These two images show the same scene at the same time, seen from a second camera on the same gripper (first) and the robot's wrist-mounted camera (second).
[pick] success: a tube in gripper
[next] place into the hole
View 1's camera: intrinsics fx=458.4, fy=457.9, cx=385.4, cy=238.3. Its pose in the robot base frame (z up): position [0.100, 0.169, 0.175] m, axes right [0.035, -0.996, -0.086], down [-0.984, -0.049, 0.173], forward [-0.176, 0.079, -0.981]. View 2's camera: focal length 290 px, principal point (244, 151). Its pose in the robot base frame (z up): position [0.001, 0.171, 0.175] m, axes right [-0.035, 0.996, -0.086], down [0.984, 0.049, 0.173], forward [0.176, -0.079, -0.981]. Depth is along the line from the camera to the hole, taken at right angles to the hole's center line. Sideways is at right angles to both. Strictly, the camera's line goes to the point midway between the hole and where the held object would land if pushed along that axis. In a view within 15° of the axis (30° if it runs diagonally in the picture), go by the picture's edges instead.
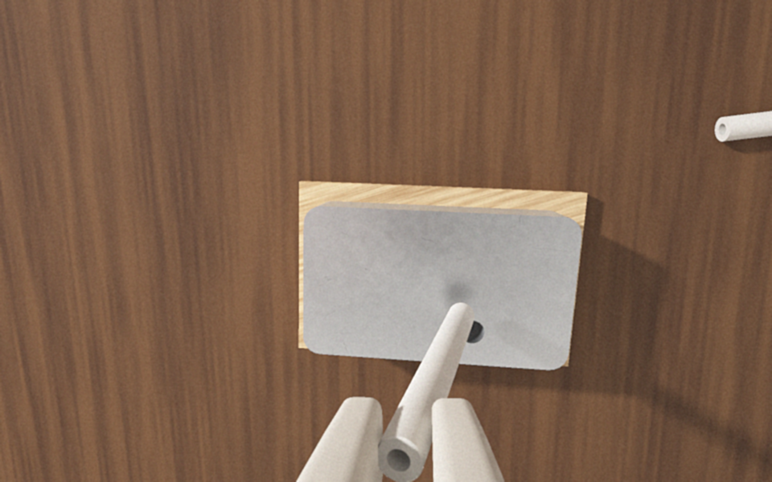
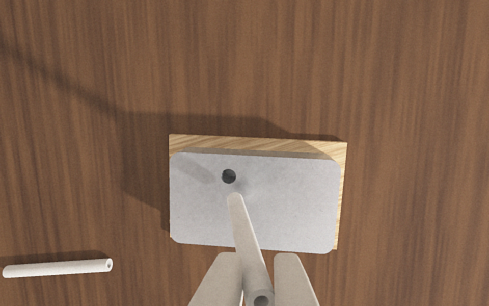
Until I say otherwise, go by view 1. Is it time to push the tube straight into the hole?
Not yet. Tilt the tube's rear end 11 degrees to the right and 4 degrees further from the camera, pivoting on its leading end. Move the tube 2.0 mm to the right and 10.4 mm further from the camera. Then push it straight in.
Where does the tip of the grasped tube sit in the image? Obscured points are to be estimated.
(461, 315)
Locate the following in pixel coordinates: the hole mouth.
(472, 332)
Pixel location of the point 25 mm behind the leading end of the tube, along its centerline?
(448, 344)
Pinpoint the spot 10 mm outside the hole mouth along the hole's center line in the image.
(475, 343)
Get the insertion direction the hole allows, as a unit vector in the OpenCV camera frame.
[0.09, -0.17, 0.98]
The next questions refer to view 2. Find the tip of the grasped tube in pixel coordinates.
(234, 199)
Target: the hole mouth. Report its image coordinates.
(228, 176)
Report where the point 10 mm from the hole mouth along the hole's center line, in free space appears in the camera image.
(225, 181)
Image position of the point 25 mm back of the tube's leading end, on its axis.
(240, 220)
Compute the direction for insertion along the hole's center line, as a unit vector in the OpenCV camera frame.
[0.09, -0.17, 0.98]
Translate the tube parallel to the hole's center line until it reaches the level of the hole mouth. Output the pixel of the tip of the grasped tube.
(237, 193)
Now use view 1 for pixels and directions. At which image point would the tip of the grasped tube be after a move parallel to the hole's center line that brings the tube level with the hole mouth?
(459, 304)
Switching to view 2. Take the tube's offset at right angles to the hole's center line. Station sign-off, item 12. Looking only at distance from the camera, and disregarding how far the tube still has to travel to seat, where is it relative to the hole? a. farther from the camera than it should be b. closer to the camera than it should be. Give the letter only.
a
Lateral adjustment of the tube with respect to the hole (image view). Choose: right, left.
Left
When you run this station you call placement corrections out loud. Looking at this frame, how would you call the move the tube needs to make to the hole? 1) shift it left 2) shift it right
1
